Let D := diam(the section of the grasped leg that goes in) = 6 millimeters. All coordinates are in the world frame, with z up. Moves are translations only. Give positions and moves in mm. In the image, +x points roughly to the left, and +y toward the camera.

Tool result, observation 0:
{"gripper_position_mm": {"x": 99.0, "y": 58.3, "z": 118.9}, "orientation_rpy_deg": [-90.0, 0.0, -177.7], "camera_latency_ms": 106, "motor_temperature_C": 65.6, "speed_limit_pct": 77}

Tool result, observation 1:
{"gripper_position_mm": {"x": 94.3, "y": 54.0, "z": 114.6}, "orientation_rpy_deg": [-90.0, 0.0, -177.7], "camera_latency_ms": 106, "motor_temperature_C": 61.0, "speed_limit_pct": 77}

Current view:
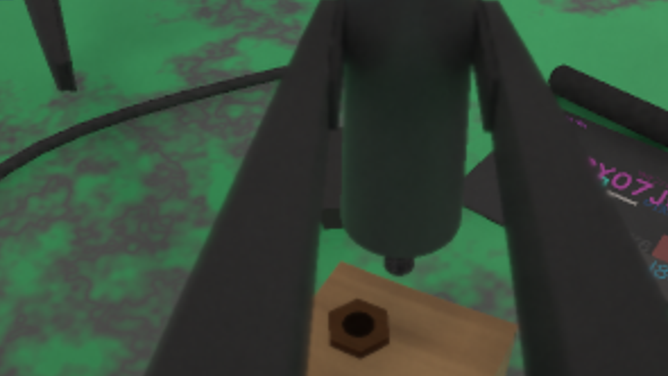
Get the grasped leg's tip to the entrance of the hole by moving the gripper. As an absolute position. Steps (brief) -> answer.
Now at {"x": 94.3, "y": 54.0, "z": 114.6}
Move by {"x": 7.7, "y": 0.0, "z": -20.7}
x: 94.3 + 7.7 = 102.0
y: 54.0 + 0.0 = 54.0
z: 114.6 - 20.7 = 93.9
=> {"x": 102.0, "y": 54.0, "z": 93.9}
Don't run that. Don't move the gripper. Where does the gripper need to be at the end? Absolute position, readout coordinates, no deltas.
{"x": 94.3, "y": 54.0, "z": 114.6}
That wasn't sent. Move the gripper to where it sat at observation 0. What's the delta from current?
{"x": 4.7, "y": 4.3, "z": 4.3}
